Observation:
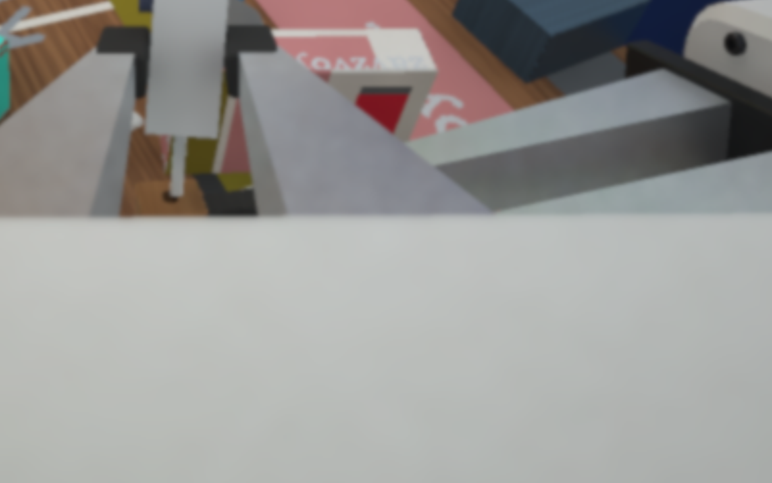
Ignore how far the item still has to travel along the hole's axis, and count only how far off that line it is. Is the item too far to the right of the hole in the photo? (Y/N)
Y

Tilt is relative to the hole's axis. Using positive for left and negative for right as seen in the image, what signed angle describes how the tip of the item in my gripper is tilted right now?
4°

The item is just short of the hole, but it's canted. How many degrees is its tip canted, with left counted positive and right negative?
+4°

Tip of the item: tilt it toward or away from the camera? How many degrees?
Away, 10°

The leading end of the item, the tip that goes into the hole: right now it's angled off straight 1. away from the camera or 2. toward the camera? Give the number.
2
